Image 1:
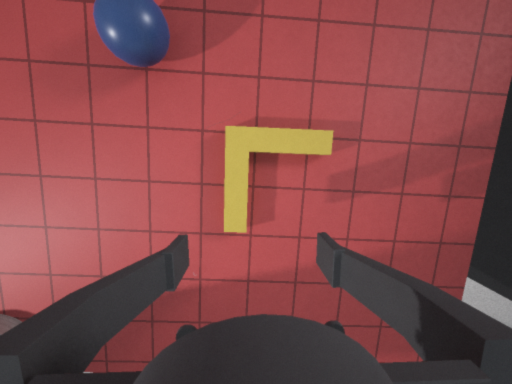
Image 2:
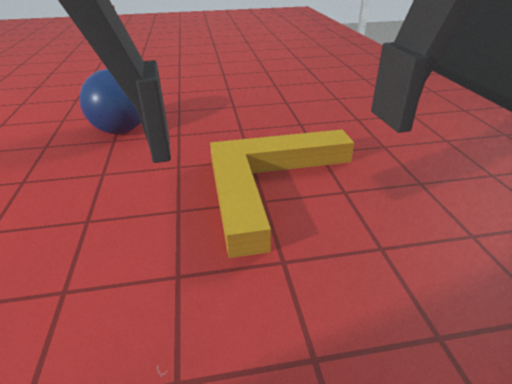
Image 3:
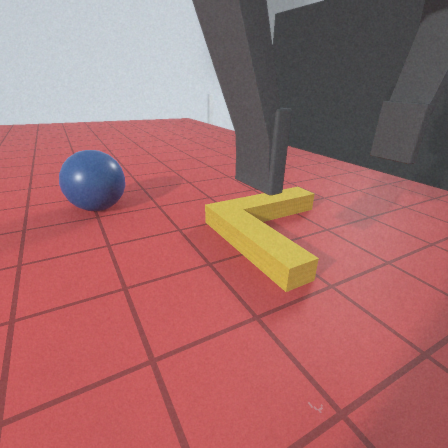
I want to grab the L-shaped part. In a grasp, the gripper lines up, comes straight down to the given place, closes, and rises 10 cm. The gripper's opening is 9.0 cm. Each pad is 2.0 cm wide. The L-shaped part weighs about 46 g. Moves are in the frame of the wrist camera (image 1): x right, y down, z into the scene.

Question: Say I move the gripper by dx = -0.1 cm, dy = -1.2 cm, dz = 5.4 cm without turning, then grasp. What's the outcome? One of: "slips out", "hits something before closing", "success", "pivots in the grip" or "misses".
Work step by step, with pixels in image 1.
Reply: Open fingertips: (205, 222) and (299, 221)
Their height above the table: 0.6 cm
Way in: clear.
The fingers overlap it by 0.9 cm from their tips.
Width at the pads: 2.2 cm
Once gripped, the pads press on it head-on.
Weight: about 46 g
Center of mass: (259, 163), 6.0 cm horizontally from the middle of where it's gripped
The pads can hold that.
Answer: success

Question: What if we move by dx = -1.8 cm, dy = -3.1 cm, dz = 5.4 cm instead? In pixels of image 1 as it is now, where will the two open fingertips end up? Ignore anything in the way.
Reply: (188, 202) and (282, 201)

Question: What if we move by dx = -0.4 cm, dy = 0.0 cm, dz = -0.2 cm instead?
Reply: (181, 250) and (311, 248)

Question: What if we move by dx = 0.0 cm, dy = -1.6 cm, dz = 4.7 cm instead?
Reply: (205, 218) and (301, 217)

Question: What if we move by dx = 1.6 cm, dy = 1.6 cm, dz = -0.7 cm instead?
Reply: (210, 277) and (343, 275)
